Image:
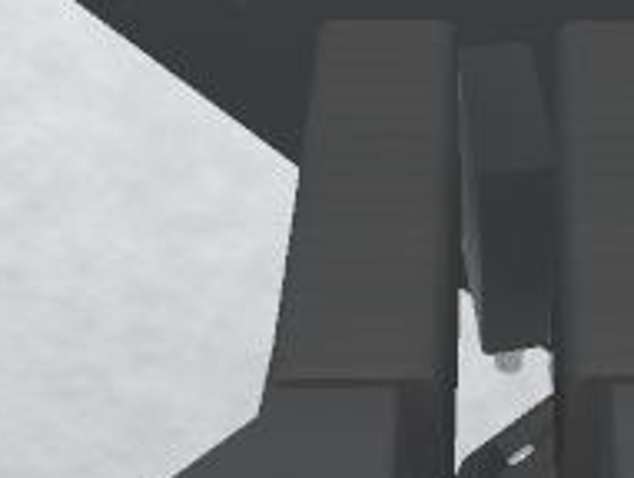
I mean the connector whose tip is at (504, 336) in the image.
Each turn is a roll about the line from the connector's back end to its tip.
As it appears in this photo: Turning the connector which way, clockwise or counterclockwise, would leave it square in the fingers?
Clockwise

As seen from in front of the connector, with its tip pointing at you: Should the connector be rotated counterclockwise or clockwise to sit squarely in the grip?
Counterclockwise

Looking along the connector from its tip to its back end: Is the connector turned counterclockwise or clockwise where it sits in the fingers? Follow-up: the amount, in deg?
10° clockwise
